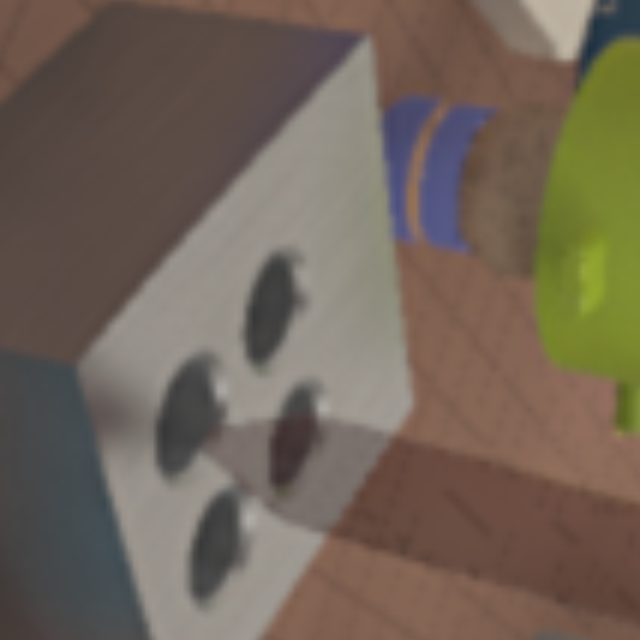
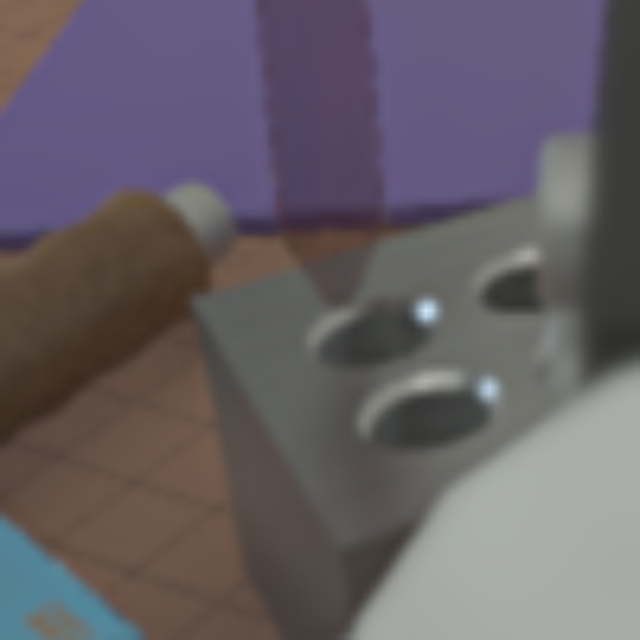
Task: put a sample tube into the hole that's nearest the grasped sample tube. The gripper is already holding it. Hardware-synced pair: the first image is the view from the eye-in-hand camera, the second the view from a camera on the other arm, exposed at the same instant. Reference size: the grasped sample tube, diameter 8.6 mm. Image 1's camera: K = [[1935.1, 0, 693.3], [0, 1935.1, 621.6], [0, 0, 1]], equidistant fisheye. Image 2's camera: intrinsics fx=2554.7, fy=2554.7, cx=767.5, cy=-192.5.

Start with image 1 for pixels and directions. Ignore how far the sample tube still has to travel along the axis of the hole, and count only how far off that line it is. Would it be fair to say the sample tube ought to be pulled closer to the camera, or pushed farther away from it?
pushed
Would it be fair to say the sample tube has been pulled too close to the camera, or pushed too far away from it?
pulled
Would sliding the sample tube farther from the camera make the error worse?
No
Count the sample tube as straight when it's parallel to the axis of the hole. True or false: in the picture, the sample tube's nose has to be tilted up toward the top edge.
False
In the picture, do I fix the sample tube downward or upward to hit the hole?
Fix it upward in the picture.
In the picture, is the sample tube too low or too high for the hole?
It's too low in the picture.
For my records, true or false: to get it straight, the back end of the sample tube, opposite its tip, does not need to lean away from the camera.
True
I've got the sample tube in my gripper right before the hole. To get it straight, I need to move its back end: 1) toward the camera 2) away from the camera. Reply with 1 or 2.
1
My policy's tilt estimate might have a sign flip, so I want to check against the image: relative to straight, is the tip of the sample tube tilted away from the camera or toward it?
The tip is tilted toward the camera.
